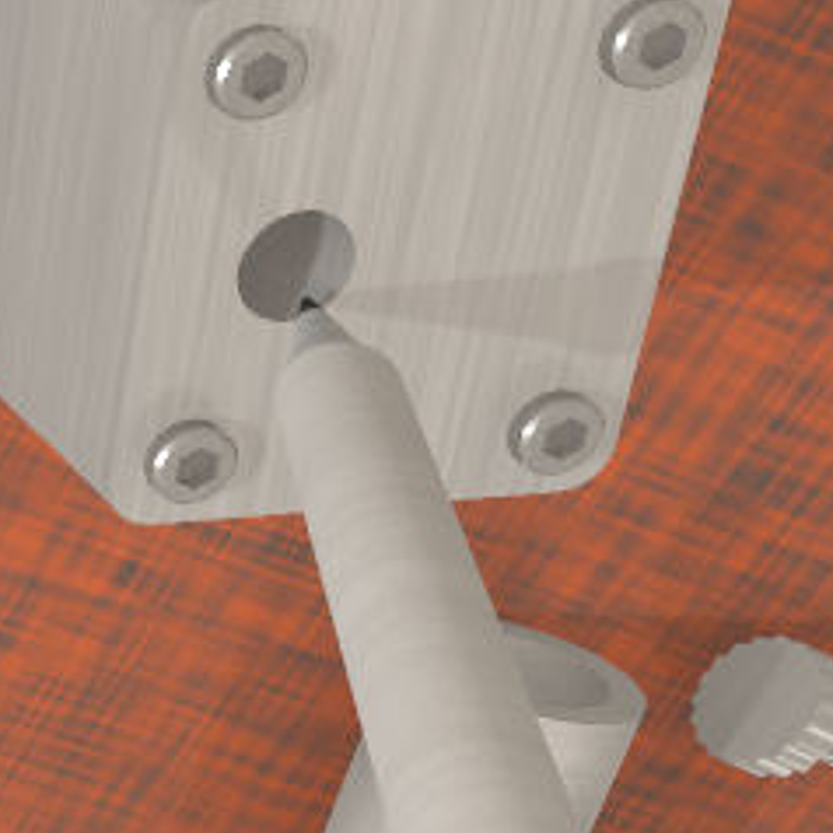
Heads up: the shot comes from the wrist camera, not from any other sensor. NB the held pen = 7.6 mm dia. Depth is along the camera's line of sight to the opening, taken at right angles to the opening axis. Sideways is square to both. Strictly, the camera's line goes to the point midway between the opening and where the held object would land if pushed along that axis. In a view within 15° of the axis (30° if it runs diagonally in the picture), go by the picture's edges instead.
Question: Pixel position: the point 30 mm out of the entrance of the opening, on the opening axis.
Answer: [550, 438]
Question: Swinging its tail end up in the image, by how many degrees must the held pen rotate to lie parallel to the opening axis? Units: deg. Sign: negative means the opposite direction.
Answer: +12
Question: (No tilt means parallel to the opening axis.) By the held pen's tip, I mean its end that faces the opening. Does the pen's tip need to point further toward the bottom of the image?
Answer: Yes
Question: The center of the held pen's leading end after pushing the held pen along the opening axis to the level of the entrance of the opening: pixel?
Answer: [304, 299]
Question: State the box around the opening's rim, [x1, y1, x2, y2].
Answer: [237, 210, 355, 321]
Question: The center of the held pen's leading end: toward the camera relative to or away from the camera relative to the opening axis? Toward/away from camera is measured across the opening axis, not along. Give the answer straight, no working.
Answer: away
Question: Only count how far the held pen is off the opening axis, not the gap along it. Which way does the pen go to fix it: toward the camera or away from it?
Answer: Toward the camera, 2.4 mm.
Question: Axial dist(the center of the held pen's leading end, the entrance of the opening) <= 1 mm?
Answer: yes
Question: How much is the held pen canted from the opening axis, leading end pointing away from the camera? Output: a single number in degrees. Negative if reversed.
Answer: +18
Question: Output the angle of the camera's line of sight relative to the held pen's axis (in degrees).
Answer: 22°
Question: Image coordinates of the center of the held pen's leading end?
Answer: [306, 301]
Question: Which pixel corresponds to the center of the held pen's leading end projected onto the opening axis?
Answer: [298, 268]
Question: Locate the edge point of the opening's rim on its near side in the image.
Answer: [254, 238]
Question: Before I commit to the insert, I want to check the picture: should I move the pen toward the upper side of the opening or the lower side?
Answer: Move it toward the upper side in the picture.
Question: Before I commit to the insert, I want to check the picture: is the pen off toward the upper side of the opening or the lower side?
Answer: It's off toward the lower side in the picture.
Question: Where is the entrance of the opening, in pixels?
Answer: [296, 266]
